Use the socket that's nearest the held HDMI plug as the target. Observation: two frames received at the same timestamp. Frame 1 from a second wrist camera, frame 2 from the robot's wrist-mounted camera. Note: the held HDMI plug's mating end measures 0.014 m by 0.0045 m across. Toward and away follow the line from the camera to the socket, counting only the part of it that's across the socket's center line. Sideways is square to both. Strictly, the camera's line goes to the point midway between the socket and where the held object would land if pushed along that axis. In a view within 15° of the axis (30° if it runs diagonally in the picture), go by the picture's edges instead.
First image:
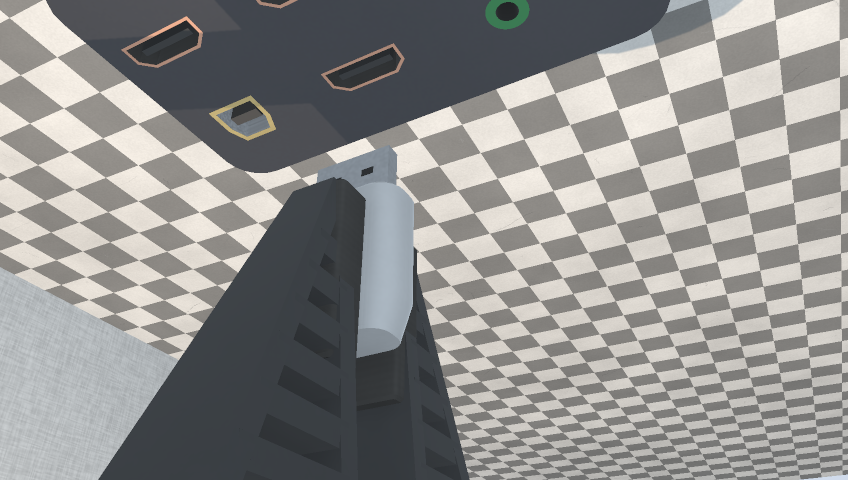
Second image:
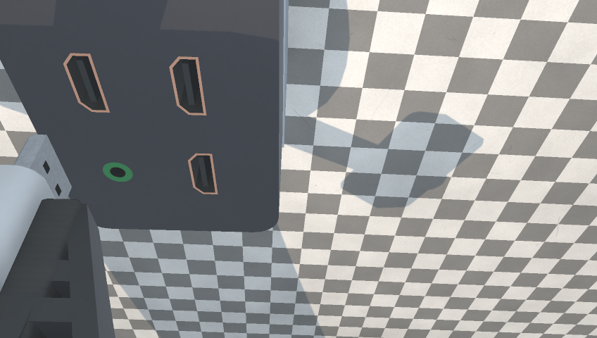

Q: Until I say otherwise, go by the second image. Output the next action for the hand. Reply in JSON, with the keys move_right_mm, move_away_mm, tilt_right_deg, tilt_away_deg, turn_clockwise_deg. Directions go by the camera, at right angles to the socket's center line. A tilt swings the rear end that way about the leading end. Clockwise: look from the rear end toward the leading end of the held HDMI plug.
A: {"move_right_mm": 0.2, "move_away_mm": -0.2, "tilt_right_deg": 0, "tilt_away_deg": 0, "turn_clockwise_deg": 0}
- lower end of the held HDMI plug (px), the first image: [360, 164]
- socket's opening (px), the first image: [365, 70]
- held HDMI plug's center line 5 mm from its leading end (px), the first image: [358, 187]
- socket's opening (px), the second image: [85, 84]
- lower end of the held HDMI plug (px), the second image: [48, 160]
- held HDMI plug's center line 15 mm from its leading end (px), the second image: [16, 228]
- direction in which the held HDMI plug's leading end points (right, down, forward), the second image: [0.01, -0.74, 0.67]
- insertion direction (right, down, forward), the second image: [0.01, -0.74, 0.67]
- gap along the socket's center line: 22.4 mm
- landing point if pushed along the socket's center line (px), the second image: [84, 84]
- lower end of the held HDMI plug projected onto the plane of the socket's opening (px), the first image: [366, 71]
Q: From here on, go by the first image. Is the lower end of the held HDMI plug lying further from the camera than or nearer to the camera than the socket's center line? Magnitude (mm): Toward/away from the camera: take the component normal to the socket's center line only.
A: 0.2 mm further
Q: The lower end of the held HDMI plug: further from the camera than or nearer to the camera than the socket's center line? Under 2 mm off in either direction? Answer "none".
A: none
